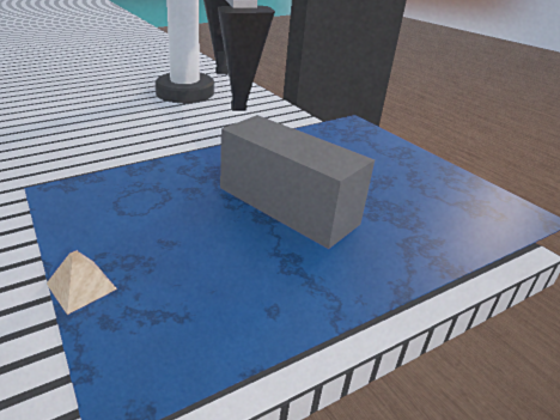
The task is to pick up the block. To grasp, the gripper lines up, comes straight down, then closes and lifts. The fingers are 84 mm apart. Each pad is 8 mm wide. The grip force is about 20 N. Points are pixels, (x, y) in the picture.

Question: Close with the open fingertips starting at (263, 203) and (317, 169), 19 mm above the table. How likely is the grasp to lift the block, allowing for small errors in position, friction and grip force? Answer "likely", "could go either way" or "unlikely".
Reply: likely
